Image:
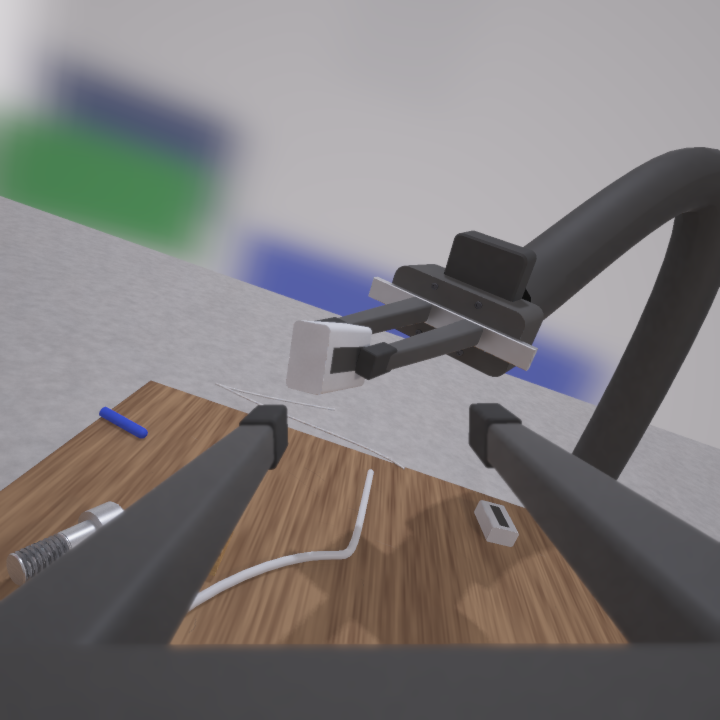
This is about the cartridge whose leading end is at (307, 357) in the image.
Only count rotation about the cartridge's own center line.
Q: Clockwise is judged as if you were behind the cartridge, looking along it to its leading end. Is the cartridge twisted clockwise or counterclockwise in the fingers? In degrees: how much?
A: clockwise, 15 degrees

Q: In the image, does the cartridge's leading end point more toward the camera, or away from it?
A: toward
